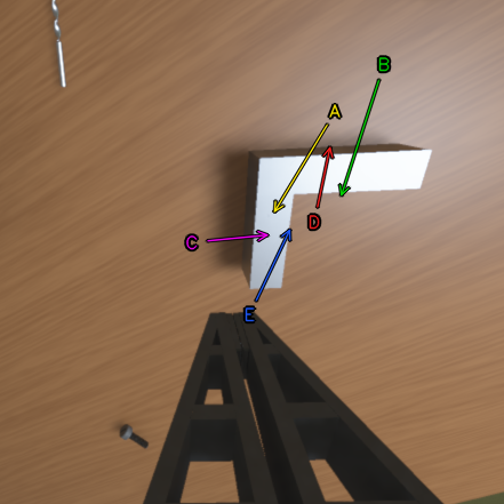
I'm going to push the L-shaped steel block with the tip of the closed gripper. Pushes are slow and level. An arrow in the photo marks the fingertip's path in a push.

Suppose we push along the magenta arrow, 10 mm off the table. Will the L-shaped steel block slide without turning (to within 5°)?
No

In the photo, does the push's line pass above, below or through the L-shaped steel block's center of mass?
Below it

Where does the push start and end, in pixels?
From (207, 240) to (267, 235)
